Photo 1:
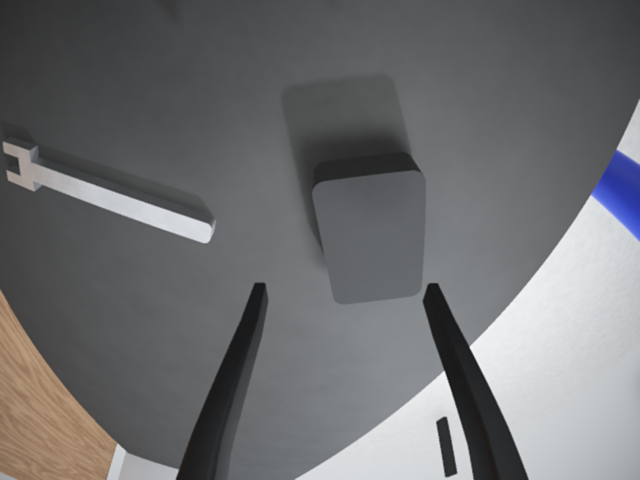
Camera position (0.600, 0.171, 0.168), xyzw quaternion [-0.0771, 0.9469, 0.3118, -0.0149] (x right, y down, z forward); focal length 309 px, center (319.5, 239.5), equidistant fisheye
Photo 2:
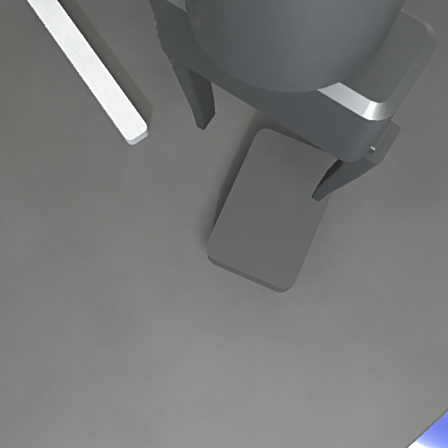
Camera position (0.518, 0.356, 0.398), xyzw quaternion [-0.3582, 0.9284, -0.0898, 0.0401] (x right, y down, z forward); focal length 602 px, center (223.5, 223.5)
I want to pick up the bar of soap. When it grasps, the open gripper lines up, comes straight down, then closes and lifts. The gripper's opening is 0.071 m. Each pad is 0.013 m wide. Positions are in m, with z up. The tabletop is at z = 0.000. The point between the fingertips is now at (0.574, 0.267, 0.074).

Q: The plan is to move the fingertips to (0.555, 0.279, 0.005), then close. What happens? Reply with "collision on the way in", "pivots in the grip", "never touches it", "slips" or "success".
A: success
